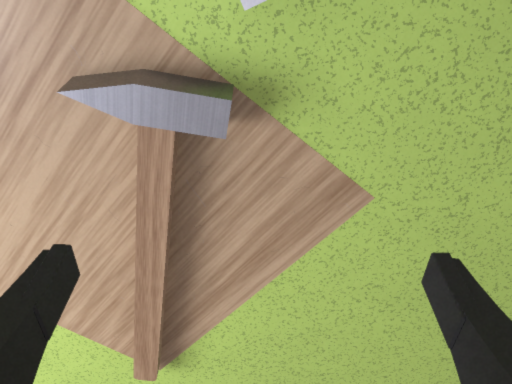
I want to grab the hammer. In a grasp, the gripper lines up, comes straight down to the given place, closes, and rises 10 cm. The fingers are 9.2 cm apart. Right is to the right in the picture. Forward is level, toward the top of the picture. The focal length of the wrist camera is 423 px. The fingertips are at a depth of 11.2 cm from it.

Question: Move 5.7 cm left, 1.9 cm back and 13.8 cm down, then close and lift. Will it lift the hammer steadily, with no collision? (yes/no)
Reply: yes
